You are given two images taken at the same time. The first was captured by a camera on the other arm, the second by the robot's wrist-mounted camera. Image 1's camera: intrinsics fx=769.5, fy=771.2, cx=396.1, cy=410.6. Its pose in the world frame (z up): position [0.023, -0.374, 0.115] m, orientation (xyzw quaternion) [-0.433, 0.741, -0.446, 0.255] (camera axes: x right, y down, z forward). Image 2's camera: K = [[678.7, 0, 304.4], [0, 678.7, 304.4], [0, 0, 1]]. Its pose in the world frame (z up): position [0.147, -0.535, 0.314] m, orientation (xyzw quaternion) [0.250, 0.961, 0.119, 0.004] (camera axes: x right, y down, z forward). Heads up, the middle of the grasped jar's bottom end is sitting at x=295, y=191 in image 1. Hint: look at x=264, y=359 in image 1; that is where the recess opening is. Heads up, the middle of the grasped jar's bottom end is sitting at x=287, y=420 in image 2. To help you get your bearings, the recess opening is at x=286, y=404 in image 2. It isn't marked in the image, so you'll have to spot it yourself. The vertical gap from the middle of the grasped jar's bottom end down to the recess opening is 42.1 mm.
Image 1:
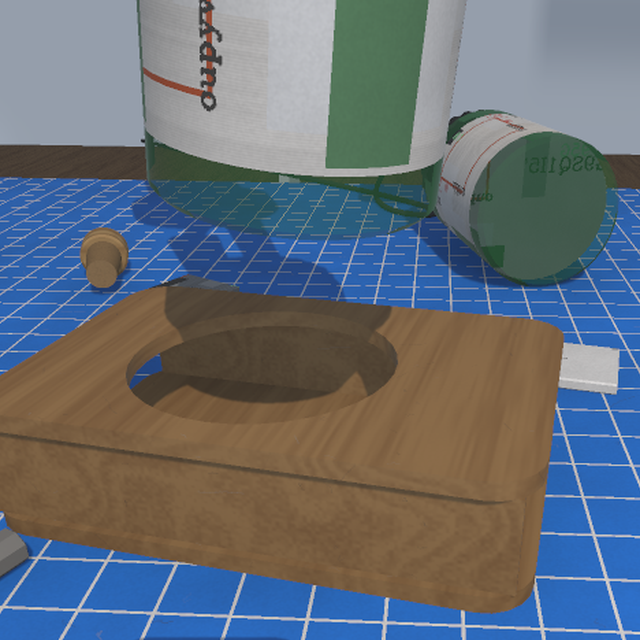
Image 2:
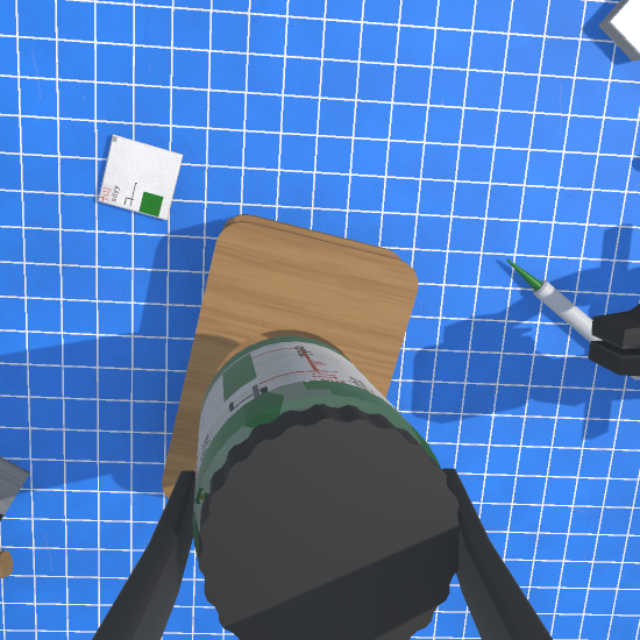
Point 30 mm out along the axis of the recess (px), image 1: x=255, y=243
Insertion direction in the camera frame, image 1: [-0.01, 0.88, 0.47]
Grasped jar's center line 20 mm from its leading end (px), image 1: x=300, y=99
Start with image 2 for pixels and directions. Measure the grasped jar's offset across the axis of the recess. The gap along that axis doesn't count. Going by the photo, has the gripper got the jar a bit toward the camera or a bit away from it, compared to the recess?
A bit toward the camera, 10.1 mm.
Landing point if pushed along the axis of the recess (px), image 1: x=304, y=358
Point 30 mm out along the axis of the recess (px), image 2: x=288, y=432
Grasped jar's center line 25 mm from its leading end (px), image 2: x=295, y=442
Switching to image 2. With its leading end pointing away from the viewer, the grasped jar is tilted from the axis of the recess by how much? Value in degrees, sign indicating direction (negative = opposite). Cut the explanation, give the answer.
6
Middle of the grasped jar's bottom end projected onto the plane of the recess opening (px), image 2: x=284, y=382
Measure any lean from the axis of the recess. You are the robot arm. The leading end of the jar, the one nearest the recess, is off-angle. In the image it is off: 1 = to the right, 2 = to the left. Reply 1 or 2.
2
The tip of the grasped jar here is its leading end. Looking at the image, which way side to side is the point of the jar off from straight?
Left
